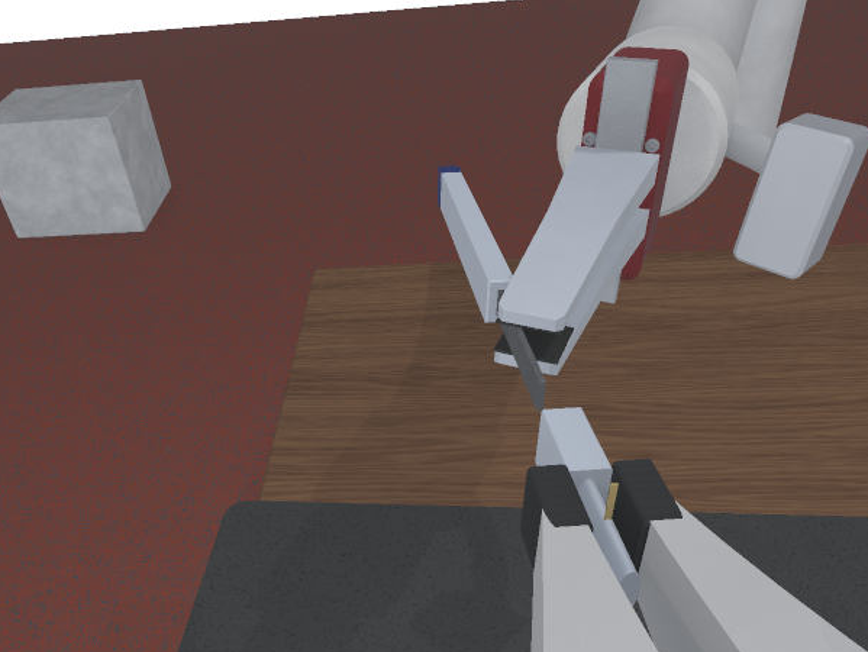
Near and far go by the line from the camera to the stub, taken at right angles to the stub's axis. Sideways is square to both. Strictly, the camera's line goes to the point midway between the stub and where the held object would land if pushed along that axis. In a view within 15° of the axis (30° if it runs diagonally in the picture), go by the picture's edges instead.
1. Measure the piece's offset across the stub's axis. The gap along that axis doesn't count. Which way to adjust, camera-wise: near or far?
Near.
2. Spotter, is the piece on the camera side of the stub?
No
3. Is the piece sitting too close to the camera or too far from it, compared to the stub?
Too far
